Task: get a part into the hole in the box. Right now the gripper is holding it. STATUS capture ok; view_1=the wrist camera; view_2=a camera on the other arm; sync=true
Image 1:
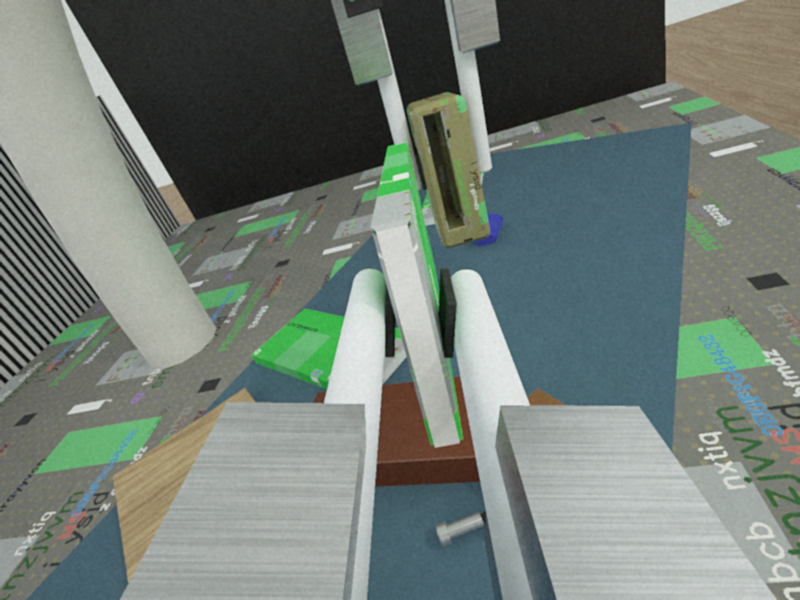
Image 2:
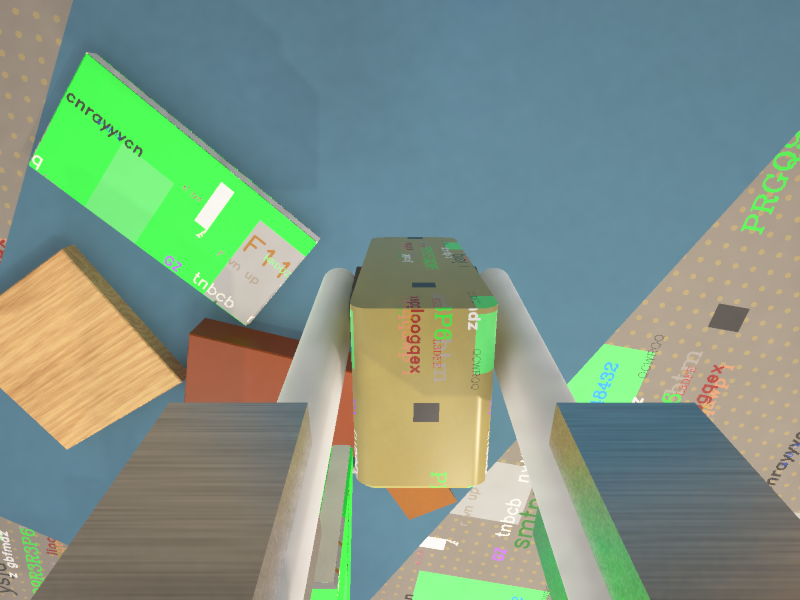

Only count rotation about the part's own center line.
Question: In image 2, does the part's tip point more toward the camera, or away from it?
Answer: toward

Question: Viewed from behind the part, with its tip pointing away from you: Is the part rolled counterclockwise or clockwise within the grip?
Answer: counterclockwise

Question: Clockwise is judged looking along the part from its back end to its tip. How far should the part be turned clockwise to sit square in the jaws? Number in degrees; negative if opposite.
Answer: 14

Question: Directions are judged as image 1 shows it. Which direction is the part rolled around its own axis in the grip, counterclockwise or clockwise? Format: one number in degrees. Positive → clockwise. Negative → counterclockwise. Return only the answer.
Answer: -14
